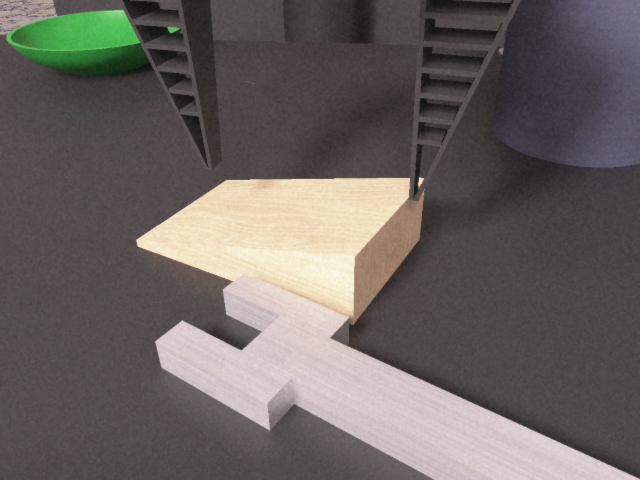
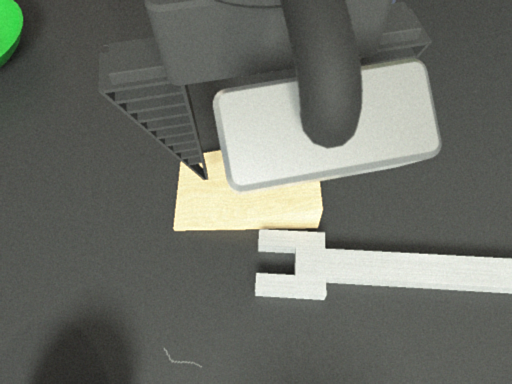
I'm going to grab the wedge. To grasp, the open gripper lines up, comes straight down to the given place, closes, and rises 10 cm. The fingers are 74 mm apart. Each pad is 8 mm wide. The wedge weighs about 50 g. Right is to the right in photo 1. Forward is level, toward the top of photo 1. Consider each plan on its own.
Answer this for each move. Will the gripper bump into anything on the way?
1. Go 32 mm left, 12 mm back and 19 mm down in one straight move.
Yes.
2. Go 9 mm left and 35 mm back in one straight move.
No.
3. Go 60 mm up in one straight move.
No.
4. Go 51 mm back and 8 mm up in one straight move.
No.
